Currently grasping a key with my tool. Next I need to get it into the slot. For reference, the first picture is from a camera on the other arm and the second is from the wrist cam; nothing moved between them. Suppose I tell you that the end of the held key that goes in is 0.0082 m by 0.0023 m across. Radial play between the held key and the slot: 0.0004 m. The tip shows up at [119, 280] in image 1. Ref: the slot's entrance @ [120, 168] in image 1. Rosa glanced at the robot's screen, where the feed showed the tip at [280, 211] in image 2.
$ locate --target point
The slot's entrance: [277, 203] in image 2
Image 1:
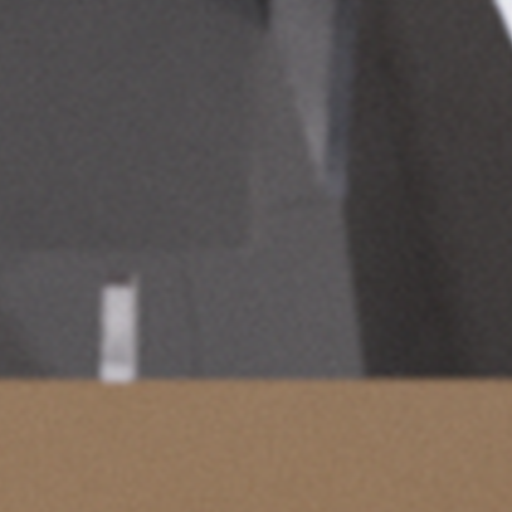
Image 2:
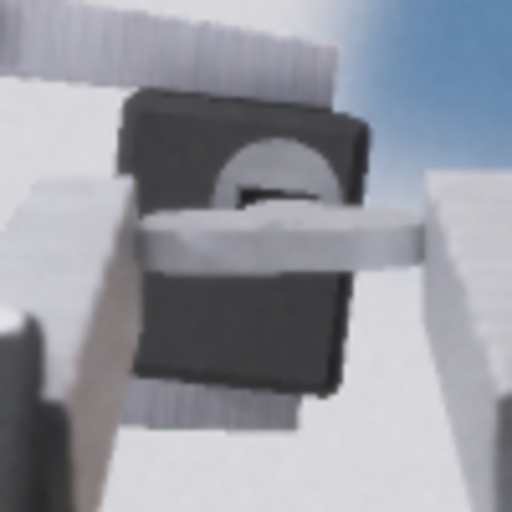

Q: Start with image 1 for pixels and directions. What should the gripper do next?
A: Turn the key 8° clockwise, as seen from its rear end. Then guide it straight in.
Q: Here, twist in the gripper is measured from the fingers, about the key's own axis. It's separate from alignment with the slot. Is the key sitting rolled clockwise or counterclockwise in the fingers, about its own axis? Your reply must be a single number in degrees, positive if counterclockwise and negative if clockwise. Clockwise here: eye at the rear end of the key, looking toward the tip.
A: 0
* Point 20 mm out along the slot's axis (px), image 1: [118, 368]
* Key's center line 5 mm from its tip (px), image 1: [118, 329]
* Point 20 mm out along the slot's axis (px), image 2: [277, 217]
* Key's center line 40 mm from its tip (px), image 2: [280, 247]
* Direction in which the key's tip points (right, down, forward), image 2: [-0.02, -0.10, 0.99]
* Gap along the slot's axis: 11.2 mm
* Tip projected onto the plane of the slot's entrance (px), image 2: [280, 203]
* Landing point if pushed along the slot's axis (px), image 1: [120, 166]
